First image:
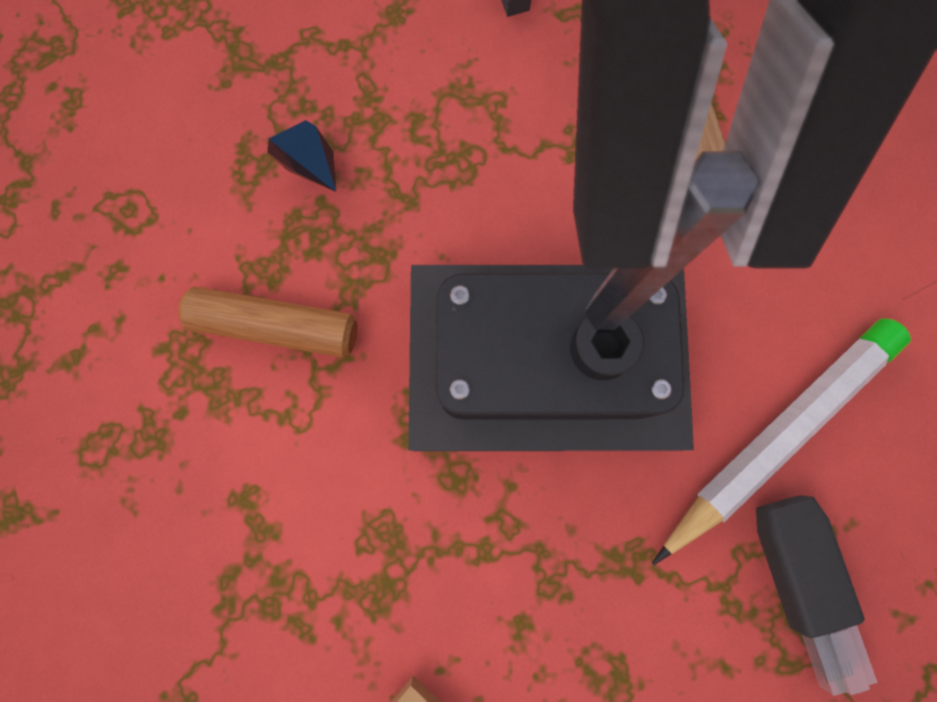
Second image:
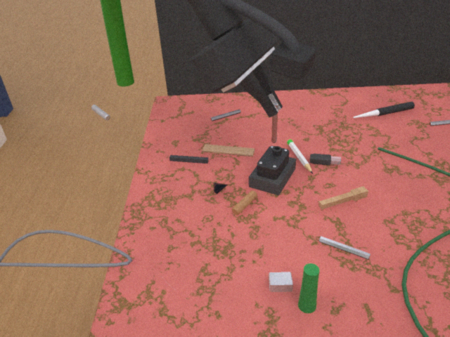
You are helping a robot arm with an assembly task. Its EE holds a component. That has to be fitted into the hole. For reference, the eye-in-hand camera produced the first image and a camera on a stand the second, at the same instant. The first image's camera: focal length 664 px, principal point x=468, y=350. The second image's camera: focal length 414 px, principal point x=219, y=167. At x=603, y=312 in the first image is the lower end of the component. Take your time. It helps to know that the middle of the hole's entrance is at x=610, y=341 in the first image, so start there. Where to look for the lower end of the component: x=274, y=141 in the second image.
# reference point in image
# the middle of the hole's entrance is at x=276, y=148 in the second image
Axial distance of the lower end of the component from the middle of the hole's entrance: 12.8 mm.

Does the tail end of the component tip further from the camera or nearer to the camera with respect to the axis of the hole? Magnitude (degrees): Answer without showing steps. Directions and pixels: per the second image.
0°

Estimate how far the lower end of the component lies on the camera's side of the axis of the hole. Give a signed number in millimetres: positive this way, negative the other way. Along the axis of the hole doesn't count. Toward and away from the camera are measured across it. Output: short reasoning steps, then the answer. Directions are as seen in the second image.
The second image: leading end at x=274, y=141, hole at x=276, y=148
The first image: leading end at x=603, y=312, hole at x=610, y=341
Let g be the gap along the axis, d the offset away from the second image's camera, and s the offset to the right in the second image
s ≈ -4.4 mm
In the second image it looks 9.3 mm out along the axis: 0.83 g + 0.56 d = 9.3
In the first image it looks 2.6 mm out along the axis: 0.27 g + 0.91 d - 0.31 s = 2.6
Solving: g = 12.9 mm, d = -2.5 mm
So: +2.5

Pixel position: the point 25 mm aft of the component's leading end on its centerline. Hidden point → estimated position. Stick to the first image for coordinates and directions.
x=635, y=277

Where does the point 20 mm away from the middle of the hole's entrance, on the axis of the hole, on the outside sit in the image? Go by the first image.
x=633, y=322

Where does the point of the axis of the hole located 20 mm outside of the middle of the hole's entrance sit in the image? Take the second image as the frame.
x=277, y=136

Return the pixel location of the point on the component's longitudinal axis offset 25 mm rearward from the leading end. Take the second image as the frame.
x=274, y=127

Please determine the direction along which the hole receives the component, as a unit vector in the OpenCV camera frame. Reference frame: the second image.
[0.05, 0.80, 0.59]

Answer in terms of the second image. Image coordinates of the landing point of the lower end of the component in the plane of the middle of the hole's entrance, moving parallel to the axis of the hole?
x=273, y=149

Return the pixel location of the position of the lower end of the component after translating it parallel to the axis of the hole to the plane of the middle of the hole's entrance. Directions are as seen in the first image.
x=591, y=326

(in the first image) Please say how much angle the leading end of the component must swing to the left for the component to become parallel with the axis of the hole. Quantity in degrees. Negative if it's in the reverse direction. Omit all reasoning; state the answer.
0
